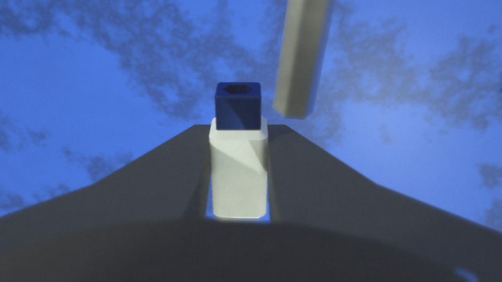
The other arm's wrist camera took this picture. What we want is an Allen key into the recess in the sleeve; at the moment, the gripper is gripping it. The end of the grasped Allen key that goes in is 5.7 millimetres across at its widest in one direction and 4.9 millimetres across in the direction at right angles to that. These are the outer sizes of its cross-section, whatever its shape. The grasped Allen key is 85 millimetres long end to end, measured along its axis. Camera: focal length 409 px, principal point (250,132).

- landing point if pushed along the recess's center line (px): (289,162)
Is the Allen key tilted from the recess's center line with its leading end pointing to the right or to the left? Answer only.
left
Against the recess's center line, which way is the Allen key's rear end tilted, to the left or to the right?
right
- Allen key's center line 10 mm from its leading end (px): (304,41)
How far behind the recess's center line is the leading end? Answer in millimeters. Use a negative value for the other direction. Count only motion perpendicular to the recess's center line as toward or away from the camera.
-30
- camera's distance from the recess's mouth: 8.8 cm
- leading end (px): (292,111)
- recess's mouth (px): (238,88)
